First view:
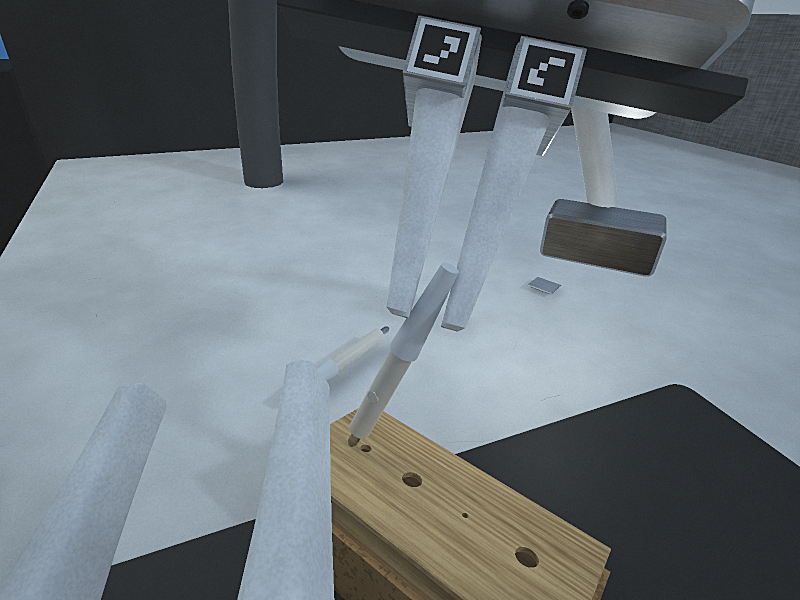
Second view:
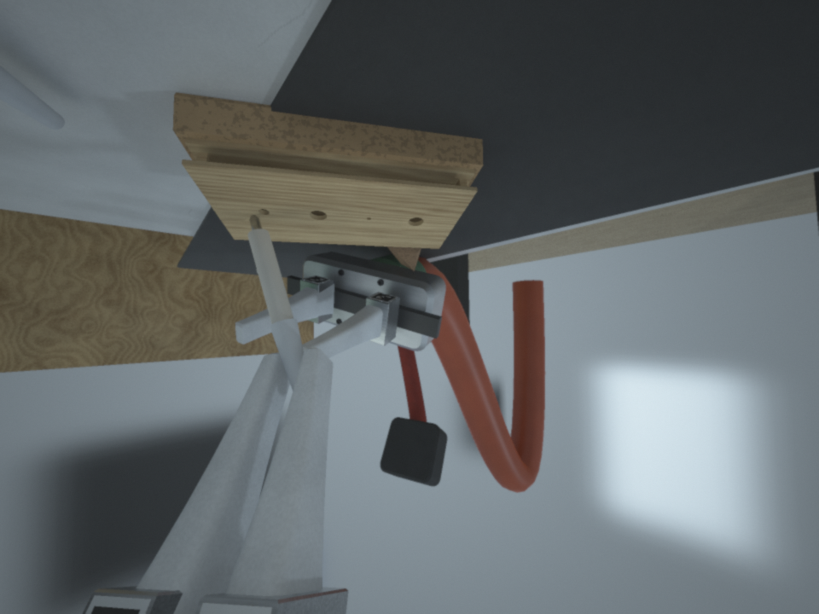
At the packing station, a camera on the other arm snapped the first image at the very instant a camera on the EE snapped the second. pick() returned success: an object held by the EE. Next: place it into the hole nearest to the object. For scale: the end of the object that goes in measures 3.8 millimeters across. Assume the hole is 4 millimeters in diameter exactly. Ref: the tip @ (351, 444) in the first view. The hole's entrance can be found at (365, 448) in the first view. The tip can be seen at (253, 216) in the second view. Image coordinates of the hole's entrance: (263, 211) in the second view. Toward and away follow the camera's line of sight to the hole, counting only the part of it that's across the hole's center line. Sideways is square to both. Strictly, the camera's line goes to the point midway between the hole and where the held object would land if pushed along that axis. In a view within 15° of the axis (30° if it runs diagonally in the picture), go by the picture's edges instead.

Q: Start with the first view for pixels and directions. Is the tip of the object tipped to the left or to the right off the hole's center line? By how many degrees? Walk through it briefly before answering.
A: Tip at (351, 444)
50 mm back along its center line: (409, 339)
If it were straight, that would be at (372, 315)
The difference has a component of 40.1 px to the right
At about 3.27 px/mm, that's 40.1 / 3.27 = 12.3 mm
Its back end leans asin(12.3 / 50) = 14° that way, so its tip points to the left
Final answer: Left, 14 degrees
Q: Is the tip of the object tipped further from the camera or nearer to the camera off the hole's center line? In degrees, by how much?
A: Further, 10 degrees
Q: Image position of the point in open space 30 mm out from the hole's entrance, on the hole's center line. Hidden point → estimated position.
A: (379, 375)
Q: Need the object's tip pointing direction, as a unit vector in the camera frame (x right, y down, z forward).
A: [-0.39, 0.77, 0.50]
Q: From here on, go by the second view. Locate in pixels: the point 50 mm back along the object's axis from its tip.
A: (286, 334)
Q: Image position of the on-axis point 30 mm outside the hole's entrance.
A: (258, 284)
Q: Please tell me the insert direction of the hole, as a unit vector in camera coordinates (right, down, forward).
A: [-0.06, -0.96, 0.27]
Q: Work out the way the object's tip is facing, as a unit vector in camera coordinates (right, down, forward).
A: [-0.34, -0.92, 0.20]
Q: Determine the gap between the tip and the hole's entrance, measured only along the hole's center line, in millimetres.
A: 0.5 mm
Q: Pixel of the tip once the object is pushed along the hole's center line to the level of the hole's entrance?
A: (253, 215)
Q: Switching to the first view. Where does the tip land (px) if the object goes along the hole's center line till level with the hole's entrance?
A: (351, 445)
